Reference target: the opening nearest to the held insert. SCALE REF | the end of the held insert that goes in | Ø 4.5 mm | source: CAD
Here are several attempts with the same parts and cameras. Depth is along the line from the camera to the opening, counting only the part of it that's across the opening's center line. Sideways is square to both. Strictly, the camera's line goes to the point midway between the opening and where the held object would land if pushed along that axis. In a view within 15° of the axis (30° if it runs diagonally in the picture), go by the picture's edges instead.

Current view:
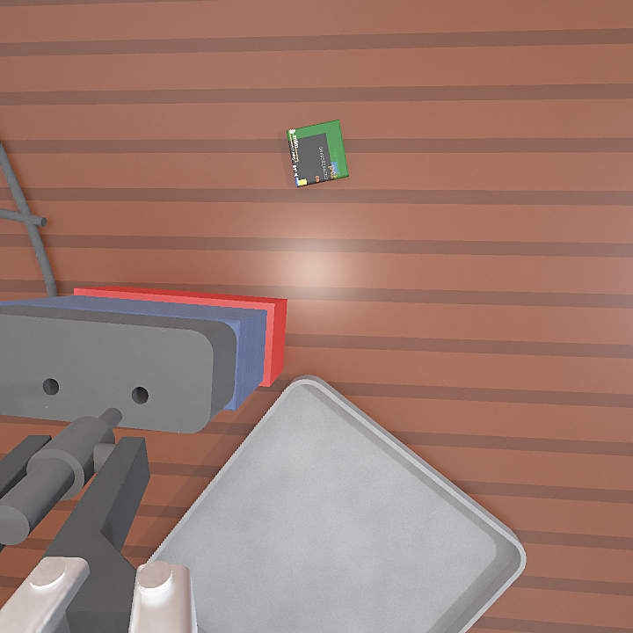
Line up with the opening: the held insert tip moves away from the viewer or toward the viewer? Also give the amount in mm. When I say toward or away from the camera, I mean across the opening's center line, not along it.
away, 2.7 mm

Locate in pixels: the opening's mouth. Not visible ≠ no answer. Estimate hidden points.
[139, 395]

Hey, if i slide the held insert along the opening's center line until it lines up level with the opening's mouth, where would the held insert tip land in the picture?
[149, 394]

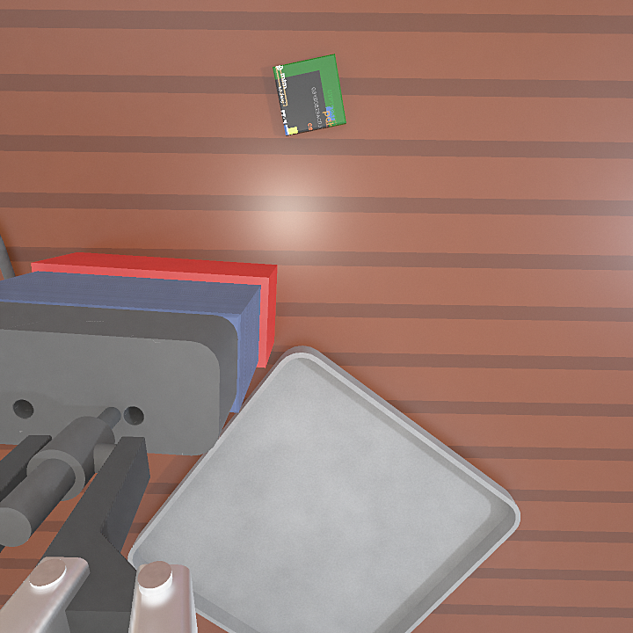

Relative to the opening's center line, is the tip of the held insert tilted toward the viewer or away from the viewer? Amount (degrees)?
0°

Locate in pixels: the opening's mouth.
[133, 416]

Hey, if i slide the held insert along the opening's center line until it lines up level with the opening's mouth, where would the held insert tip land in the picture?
[112, 414]

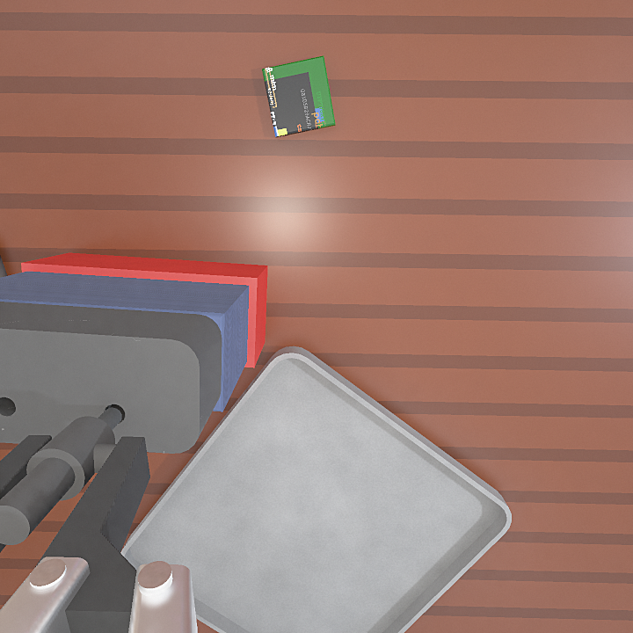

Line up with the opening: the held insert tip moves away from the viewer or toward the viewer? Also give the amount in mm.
away, 0.1 mm

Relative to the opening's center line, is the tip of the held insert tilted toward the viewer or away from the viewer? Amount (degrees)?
0°

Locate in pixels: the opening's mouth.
[114, 414]

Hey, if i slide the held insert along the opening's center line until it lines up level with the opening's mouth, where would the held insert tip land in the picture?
[114, 414]

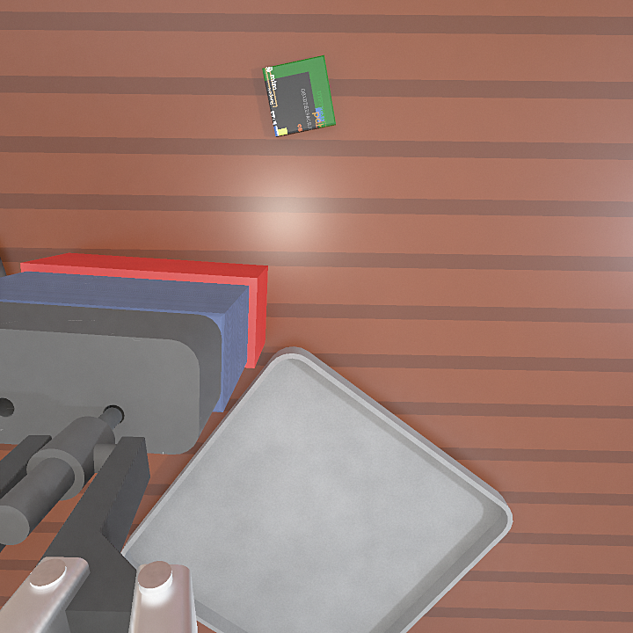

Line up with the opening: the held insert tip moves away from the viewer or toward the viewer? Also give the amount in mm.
toward, 0.1 mm

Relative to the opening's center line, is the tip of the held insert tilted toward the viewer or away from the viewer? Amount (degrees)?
0°

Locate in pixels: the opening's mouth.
[113, 414]

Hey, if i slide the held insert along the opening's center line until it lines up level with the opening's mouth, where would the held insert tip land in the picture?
[113, 415]

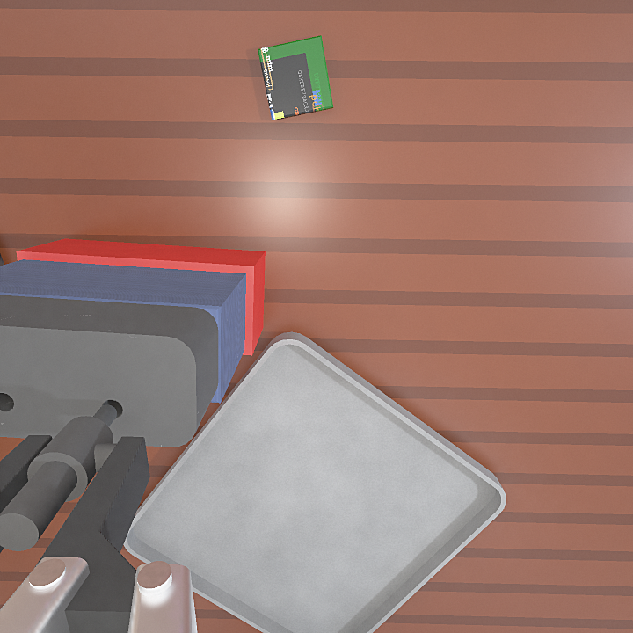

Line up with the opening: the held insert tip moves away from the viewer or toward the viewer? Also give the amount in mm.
away, 0.2 mm

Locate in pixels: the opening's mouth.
[112, 409]

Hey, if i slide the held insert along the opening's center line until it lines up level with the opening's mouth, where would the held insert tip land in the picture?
[112, 408]

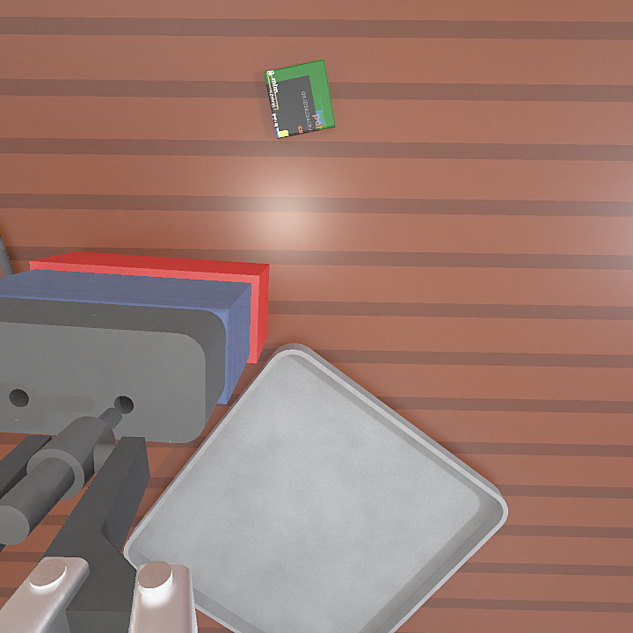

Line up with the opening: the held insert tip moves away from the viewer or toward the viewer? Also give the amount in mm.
0.0 mm

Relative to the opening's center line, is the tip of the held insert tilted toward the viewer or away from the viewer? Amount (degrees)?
0°

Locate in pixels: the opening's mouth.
[123, 405]

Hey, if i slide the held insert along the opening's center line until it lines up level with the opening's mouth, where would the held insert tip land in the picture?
[123, 405]

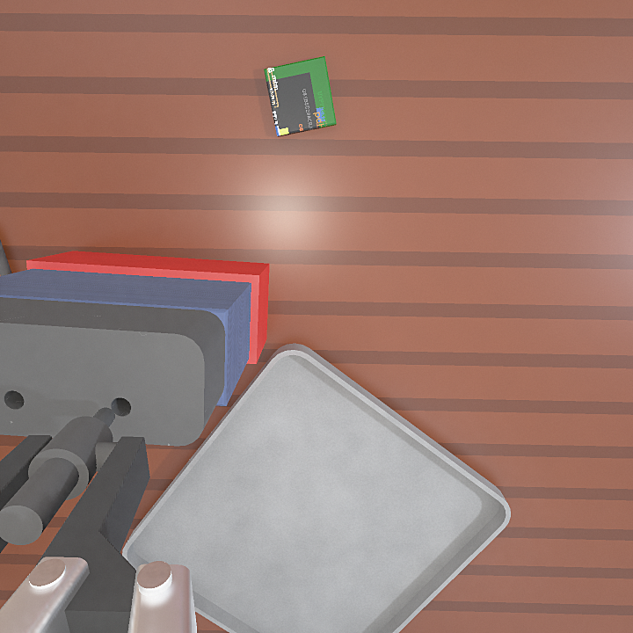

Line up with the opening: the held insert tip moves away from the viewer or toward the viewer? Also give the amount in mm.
toward, 1.9 mm

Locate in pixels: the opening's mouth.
[120, 407]

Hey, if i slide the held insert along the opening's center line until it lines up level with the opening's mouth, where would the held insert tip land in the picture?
[112, 409]

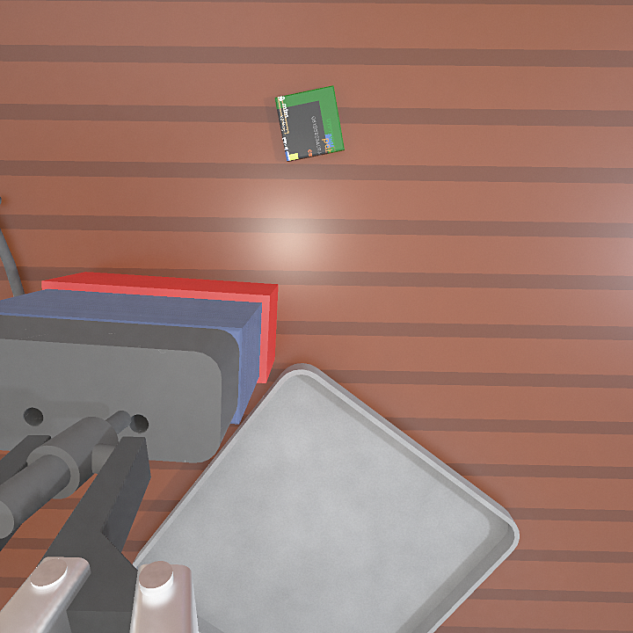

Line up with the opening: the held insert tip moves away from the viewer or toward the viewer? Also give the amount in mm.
away, 1.2 mm

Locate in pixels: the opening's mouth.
[138, 424]

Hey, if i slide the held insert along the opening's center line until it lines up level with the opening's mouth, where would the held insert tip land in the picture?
[130, 411]
